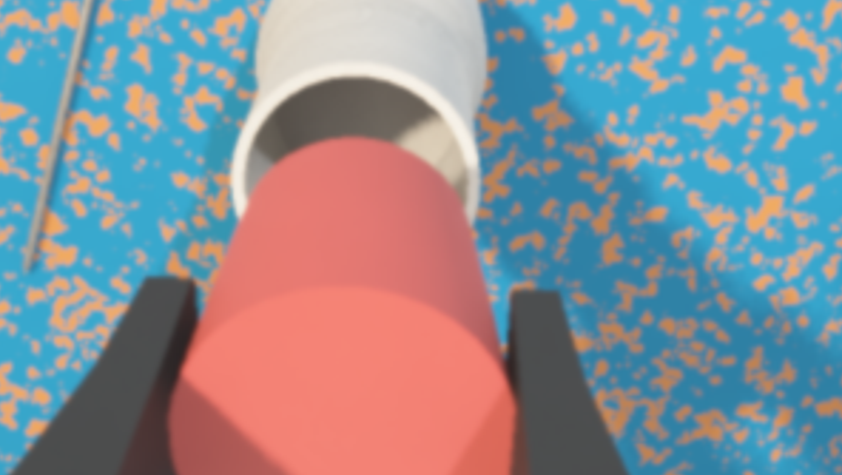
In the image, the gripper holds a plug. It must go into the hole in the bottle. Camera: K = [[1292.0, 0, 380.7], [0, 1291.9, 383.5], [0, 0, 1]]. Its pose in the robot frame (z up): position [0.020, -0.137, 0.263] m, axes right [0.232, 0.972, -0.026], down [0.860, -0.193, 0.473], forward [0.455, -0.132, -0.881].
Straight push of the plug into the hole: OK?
Not yet. Swing the plug's rear end 4° closer to the camera, pivoting on its leading end. Shift the plug 0.8 mm left and 1.1 mm farther from the camera. Then slide it straight in.
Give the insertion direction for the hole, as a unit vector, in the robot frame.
[0.00, 0.00, -1.00]
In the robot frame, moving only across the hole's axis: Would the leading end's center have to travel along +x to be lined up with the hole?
Yes
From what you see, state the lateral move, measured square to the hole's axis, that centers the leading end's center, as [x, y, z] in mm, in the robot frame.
[0.7, -1.2, 0.0]
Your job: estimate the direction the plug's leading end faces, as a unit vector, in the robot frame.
[-0.07, 0.00, -1.00]
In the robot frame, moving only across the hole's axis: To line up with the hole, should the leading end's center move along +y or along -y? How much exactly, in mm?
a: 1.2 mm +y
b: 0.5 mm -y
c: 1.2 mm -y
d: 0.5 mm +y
c
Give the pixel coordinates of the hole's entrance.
(355, 187)
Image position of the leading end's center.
(355, 248)
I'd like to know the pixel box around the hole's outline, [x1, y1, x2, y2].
[244, 75, 468, 289]
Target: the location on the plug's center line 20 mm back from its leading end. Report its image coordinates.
(349, 335)
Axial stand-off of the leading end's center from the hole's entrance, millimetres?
23.6 mm
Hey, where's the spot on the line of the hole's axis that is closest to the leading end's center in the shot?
(346, 256)
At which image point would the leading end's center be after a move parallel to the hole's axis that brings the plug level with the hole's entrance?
(363, 179)
